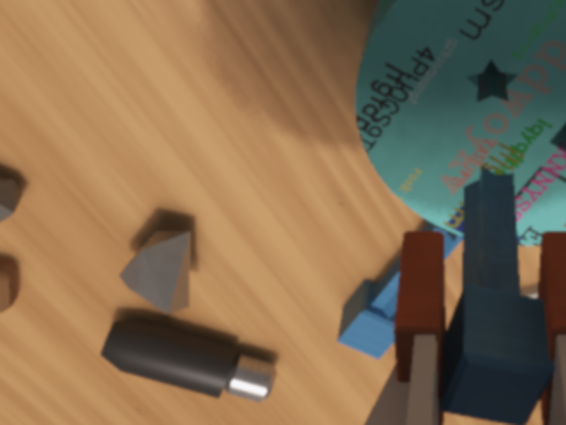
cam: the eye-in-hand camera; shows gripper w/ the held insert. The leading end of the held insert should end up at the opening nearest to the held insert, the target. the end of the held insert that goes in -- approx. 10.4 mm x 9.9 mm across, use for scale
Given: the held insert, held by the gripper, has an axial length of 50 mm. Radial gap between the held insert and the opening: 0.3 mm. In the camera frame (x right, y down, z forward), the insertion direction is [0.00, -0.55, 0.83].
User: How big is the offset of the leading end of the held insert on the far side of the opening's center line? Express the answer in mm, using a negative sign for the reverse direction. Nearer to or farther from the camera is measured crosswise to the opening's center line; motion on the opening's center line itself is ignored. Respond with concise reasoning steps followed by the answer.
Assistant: Tip at (491, 186), opening at (491, 83)
Gap along the axis ≈ 28.9 mm
Pushed straight in, it lands at (488, 108)
Its miss has a component of 25.2 px to the far side
Scale that way ≈ 3.8 px/mm
Offset = 25.2 / 3.8 = 6.6 mm
Answer: 6.6
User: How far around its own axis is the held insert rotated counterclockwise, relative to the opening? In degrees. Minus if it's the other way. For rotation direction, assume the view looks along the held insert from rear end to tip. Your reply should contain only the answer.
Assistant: 17
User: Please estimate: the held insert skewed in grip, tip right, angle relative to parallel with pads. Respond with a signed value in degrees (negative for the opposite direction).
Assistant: 1
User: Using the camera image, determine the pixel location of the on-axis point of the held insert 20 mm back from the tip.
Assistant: (492, 256)
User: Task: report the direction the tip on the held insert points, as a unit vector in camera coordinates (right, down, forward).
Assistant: [0.01, -0.56, 0.83]
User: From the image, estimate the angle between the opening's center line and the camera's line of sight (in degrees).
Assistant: 30
